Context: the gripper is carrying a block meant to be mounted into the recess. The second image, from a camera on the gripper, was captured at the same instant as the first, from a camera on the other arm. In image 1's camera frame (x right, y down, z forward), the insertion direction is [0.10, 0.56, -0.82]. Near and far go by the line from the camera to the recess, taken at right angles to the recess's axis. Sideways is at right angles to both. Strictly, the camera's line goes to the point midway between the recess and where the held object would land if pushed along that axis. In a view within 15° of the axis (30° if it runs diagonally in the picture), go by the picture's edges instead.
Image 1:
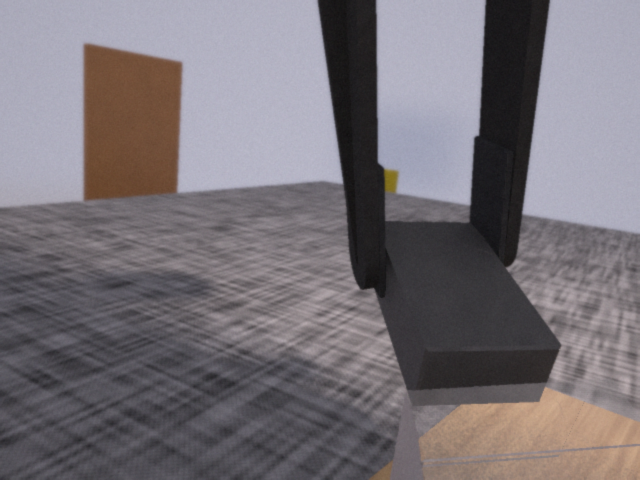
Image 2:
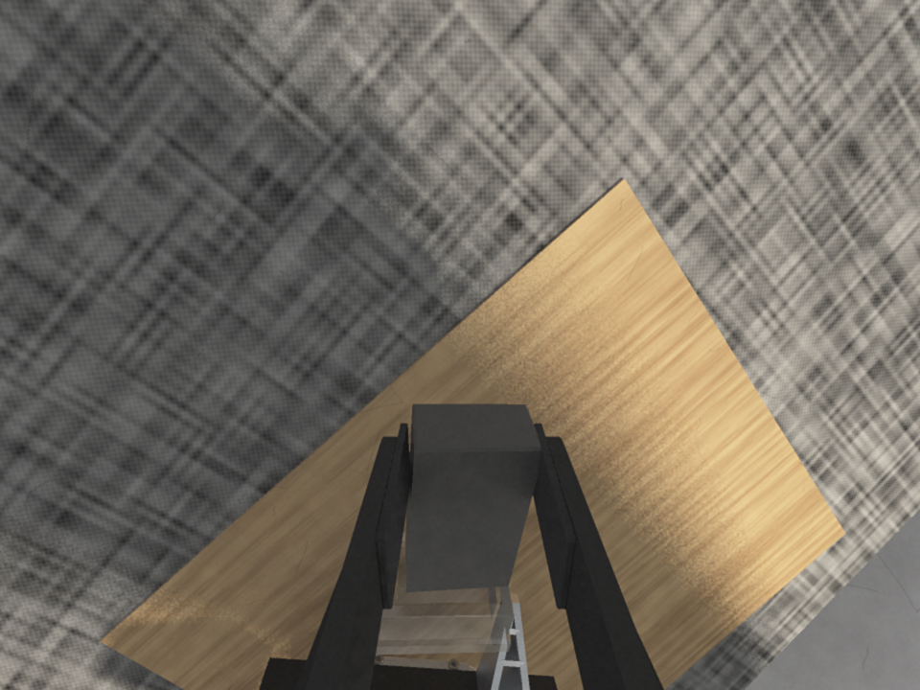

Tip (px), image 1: (486, 378)
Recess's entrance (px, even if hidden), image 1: (494, 429)
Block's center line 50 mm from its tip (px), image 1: (426, 260)
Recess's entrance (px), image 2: (446, 571)
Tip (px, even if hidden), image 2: (454, 563)
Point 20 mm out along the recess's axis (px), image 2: (452, 537)
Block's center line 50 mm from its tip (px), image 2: (471, 450)
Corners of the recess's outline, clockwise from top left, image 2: (399, 544), (490, 545), (497, 600), (396, 601)
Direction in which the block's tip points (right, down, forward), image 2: [-0.10, 0.86, 0.50]
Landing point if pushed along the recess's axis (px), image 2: (451, 581)
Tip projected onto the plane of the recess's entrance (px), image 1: (505, 418)
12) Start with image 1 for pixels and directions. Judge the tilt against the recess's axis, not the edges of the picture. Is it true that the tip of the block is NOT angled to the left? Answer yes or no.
yes
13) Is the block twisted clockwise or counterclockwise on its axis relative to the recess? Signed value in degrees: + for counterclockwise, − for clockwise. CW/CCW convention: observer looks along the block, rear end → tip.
3
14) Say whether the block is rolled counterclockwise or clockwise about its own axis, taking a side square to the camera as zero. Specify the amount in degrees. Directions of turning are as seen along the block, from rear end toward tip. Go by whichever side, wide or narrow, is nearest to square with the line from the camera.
Counterclockwise, 32°
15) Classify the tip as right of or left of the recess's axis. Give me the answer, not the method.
Right
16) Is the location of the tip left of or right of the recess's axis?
Right
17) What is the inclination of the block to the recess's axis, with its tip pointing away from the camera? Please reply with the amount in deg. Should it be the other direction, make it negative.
-3
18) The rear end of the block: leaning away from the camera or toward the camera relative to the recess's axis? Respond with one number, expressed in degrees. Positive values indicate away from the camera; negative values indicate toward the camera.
3
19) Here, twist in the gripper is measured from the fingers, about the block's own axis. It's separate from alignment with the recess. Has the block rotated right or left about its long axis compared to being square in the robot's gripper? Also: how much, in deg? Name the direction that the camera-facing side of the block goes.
Right, 7°
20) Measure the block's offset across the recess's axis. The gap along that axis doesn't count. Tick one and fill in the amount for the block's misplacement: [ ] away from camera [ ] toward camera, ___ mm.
Toward camera, 2 mm
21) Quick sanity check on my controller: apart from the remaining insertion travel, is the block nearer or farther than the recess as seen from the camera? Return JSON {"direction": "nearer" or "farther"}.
{"direction": "nearer"}
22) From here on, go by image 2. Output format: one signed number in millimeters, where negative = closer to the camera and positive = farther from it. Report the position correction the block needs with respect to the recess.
3
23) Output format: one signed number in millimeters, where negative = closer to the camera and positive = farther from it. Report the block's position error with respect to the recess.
-3
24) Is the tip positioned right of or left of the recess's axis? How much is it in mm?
Right, 2 mm
